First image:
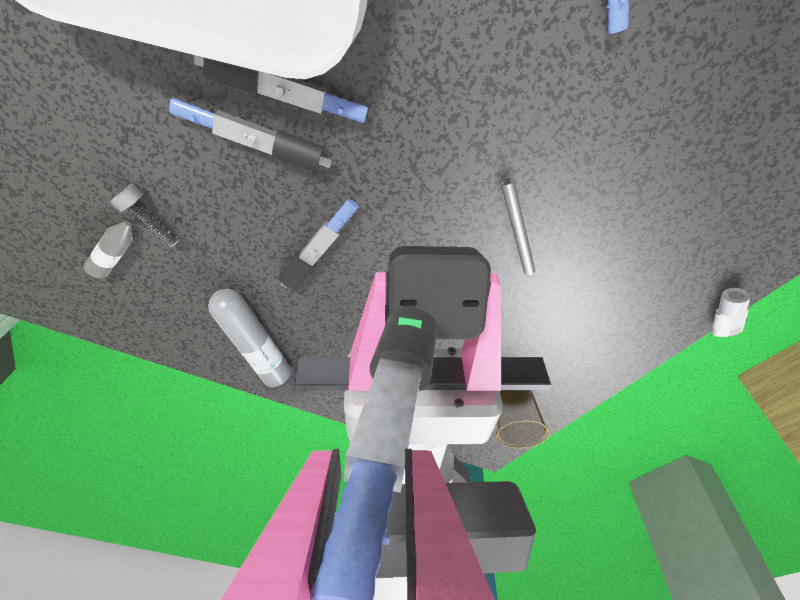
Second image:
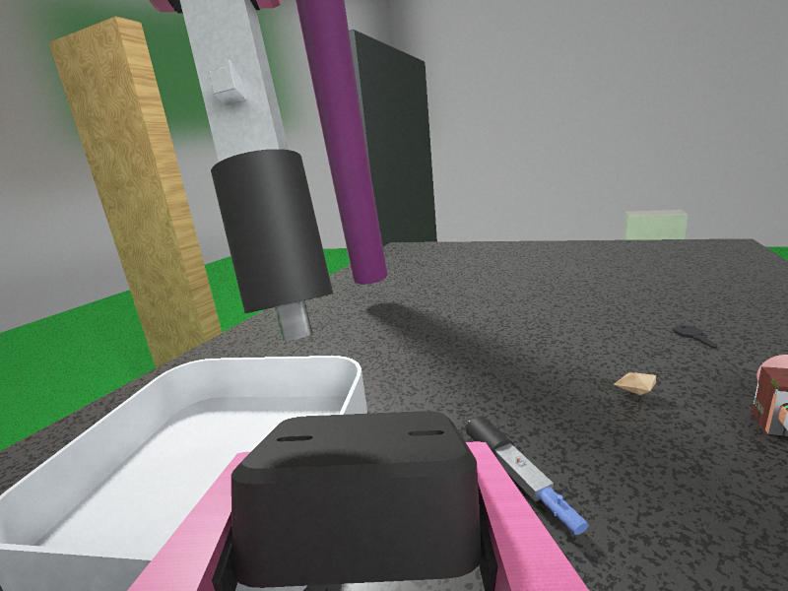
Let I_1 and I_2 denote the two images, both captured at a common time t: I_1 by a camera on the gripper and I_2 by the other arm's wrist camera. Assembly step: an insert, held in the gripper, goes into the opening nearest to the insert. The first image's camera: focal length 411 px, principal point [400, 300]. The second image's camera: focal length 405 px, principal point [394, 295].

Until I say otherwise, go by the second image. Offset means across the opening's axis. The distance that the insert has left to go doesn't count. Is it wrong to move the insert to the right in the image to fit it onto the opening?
Yes
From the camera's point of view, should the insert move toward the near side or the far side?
Toward the near side.
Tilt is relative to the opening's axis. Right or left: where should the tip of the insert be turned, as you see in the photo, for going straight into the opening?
left
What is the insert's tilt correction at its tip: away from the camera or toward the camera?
The tip needs 1.8° toward the camera.
